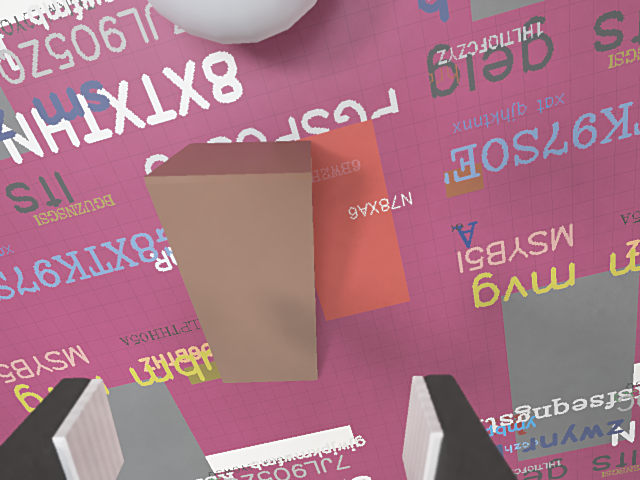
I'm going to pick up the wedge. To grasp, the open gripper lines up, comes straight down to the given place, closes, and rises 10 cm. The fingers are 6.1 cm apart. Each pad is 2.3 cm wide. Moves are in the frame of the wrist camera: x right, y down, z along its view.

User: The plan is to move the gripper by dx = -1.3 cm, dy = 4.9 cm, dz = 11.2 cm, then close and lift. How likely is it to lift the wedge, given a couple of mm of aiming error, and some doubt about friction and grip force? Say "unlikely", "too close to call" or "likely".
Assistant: unlikely

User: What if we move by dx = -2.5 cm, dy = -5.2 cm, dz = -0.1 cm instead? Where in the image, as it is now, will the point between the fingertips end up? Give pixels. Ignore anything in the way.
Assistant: (140, 172)

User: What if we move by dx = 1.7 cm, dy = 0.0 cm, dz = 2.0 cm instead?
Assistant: (340, 386)

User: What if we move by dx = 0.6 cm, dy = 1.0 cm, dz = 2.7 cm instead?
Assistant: (296, 414)
